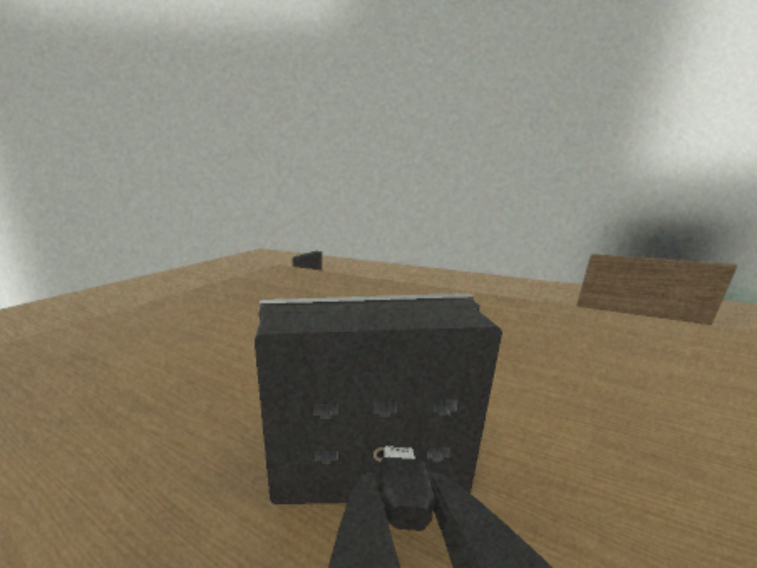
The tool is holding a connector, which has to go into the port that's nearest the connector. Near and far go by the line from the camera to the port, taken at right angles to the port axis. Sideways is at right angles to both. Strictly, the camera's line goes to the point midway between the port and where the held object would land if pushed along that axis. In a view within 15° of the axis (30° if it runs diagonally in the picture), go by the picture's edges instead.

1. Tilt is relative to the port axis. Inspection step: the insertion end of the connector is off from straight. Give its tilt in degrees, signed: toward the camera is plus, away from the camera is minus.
-10.6°
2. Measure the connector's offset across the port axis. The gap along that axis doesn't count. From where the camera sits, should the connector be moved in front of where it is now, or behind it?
in front
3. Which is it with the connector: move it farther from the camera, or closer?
Move it closer to the camera, 4.7 mm.
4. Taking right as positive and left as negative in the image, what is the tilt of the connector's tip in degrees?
3.8°
